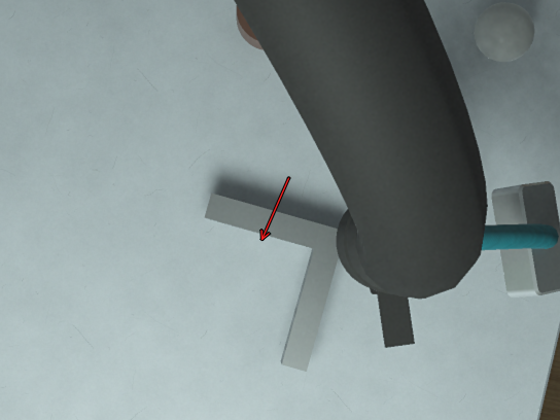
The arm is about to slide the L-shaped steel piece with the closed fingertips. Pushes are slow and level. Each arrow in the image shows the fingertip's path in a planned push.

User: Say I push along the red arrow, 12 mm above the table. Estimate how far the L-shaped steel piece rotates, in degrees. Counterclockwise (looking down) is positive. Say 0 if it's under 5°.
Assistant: 21
